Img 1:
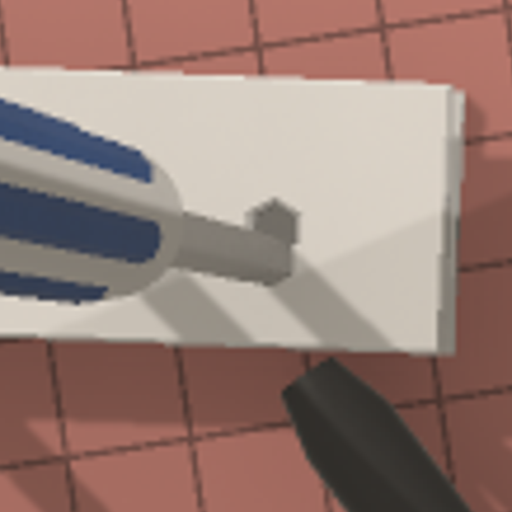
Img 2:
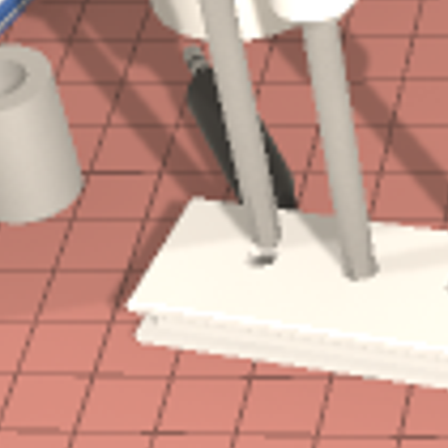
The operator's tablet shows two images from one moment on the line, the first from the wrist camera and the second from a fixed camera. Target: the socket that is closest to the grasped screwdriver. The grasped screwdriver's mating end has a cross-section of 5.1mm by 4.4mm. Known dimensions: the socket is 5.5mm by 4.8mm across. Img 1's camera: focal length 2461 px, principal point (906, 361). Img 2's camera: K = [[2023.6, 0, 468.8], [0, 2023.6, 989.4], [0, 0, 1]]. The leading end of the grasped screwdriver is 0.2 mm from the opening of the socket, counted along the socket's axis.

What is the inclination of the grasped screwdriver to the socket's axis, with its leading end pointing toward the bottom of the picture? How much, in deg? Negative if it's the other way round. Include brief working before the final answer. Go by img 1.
Leading end at (272, 261)
50 mm back along its center line: (111, 222)
If it were straight, that would be at (113, 230)
The difference has a component of 7.5 px toward the top of the picture
At about 12.51 px/mm, that's 7.5 / 12.51 = 0.6 mm
Its rear end leans asin(0.6 / 50) = 1° that way, so its leading end points toward the bottom of the picture
Answer: 1
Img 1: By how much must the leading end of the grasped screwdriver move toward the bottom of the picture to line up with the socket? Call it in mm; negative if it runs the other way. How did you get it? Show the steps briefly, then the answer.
Leading end at (272, 261), socket at (273, 229)
Gap along the axis ≈ 0.2 mm
Pushed straight in, it lands at (273, 261)
Its miss has a component of 32.0 px toward the bottom of the picture
Scale that way ≈ 9.97 px/mm
Offset = 32.0 / 9.97 = 3.2 mm
Answer: -3.2
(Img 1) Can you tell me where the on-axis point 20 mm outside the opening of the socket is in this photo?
(218, 216)
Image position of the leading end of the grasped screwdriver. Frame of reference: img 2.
(267, 240)
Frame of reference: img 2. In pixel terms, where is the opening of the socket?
(260, 254)
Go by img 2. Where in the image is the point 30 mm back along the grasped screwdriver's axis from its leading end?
(231, 71)
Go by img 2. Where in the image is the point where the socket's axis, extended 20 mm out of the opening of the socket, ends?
(237, 143)
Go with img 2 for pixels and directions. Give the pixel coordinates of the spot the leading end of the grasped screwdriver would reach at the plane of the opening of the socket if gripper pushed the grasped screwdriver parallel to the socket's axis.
(267, 241)
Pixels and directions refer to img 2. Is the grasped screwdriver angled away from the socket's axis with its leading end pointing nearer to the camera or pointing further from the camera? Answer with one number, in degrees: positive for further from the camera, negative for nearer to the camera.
1
